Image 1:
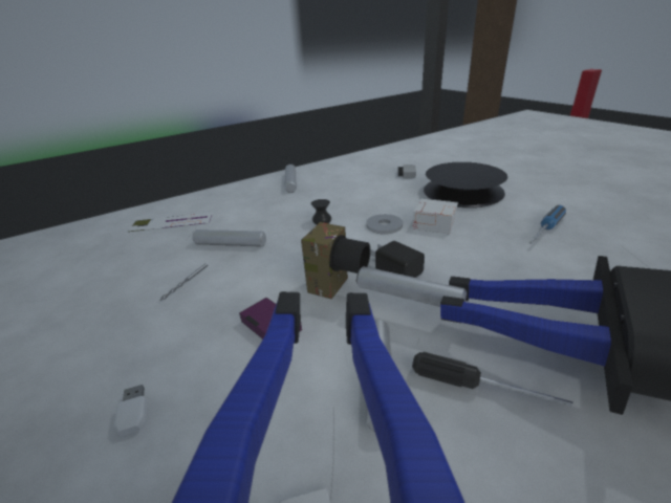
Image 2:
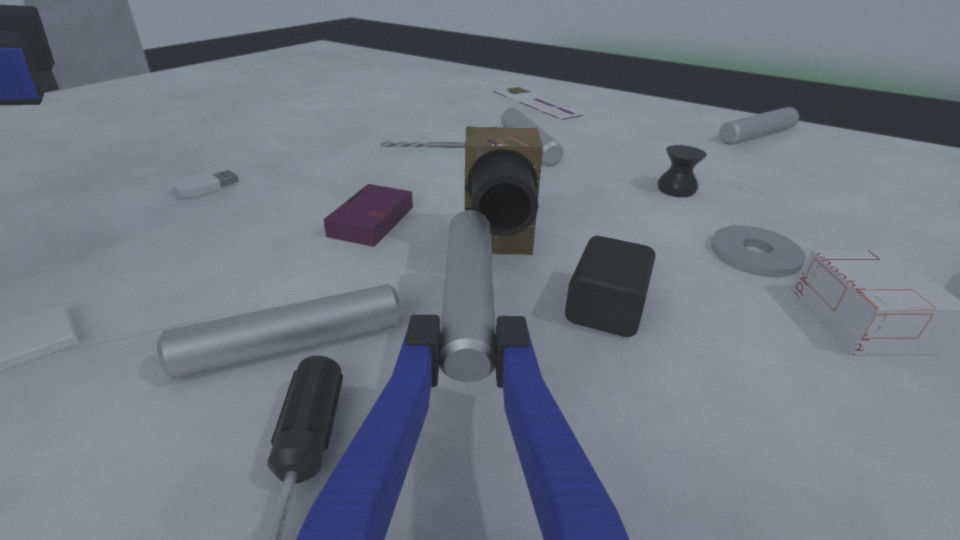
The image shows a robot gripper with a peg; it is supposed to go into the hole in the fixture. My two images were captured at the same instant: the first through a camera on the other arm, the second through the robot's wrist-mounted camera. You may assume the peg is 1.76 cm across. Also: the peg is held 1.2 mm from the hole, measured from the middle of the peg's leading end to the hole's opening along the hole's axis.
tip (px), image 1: [359, 276]
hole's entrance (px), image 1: [364, 258]
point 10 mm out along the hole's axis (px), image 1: [375, 260]
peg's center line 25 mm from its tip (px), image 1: [388, 283]
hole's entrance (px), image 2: [504, 207]
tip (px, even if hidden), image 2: [469, 226]
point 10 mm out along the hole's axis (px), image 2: [506, 218]
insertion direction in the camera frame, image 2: [-0.01, -0.55, 0.83]
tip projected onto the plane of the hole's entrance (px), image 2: [469, 225]
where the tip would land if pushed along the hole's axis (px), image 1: [358, 276]
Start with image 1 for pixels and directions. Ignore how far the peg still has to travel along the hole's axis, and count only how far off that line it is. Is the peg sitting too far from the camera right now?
No
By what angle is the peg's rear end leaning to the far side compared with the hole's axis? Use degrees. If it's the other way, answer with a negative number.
0
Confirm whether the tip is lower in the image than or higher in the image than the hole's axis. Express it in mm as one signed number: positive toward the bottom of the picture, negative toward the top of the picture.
+15.8
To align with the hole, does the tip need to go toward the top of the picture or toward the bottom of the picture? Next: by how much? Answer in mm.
15.8 mm up
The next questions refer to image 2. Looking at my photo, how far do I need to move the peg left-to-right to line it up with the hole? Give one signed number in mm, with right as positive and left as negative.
+15.2 mm
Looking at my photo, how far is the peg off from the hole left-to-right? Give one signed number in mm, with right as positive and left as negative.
-15.2 mm
